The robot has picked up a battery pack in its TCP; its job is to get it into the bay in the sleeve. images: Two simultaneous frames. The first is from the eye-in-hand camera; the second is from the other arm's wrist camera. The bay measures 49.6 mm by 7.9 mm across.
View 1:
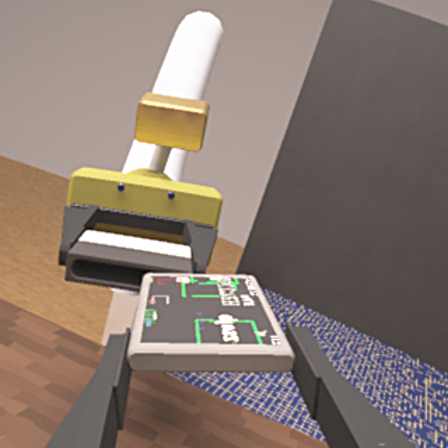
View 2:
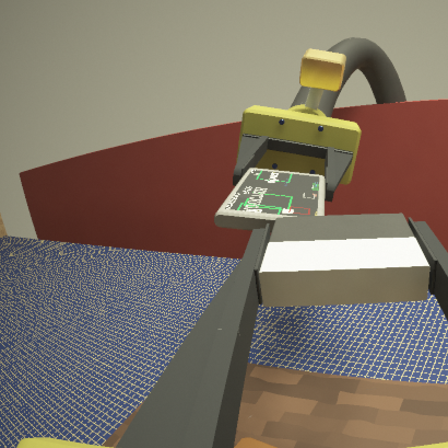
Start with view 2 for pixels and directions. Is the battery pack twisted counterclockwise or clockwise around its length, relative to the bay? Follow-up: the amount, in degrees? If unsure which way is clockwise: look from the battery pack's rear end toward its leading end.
9 degrees counterclockwise
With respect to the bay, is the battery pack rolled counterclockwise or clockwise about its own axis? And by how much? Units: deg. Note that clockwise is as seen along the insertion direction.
9 degrees counterclockwise
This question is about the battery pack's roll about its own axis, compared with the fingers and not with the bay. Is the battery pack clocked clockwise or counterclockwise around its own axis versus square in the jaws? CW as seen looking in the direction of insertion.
Clockwise
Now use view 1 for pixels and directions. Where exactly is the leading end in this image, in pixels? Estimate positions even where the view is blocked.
(199, 281)
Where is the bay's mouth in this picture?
(127, 276)
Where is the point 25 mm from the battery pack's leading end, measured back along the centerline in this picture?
(202, 299)
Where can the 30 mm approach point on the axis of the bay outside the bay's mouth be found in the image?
(120, 297)
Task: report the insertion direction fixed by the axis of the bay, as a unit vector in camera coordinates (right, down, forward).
[-0.08, -0.41, 0.91]
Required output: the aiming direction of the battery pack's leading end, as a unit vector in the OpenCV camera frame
[-0.08, -0.41, 0.91]
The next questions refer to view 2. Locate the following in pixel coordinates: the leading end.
(268, 225)
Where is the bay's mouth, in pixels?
(340, 229)
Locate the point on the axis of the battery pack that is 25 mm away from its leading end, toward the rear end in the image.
(275, 206)
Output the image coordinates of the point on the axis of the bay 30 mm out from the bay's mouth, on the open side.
(338, 206)
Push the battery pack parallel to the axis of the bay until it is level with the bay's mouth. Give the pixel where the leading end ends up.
(268, 225)
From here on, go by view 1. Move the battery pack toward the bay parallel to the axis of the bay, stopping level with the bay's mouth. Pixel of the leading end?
(199, 281)
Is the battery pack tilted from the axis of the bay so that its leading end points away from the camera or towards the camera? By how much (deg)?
0 degrees
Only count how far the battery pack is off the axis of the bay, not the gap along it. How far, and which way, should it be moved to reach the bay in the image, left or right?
31.2 mm left
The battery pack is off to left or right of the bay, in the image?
Right
